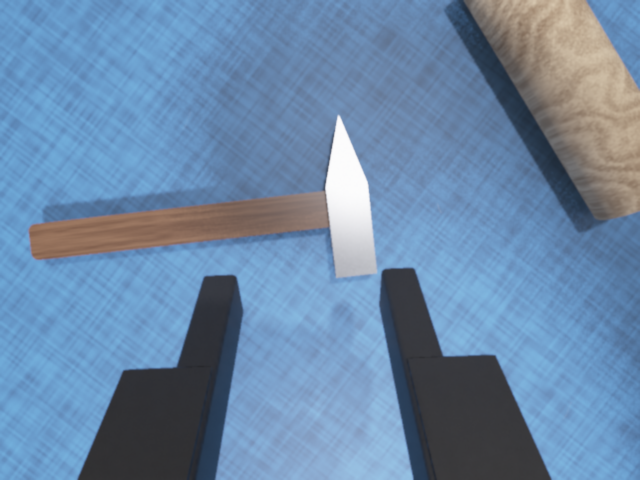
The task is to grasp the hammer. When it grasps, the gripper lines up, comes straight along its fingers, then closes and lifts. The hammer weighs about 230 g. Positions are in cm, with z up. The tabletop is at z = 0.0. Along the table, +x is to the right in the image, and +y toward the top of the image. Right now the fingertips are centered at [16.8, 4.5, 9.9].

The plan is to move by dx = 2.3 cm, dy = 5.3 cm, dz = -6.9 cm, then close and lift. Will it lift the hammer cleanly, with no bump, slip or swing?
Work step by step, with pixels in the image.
Open fingertips: [315, 160] and [406, 157]
Their height above the table: 3.0 cm
Way in: clear.
Between the pads: nothing. They close 0.6 cm short of it.
Answer: No

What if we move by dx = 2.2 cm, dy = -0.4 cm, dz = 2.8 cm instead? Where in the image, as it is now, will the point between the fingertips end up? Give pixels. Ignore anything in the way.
[398, 321]

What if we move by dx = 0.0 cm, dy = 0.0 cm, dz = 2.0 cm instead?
[308, 301]
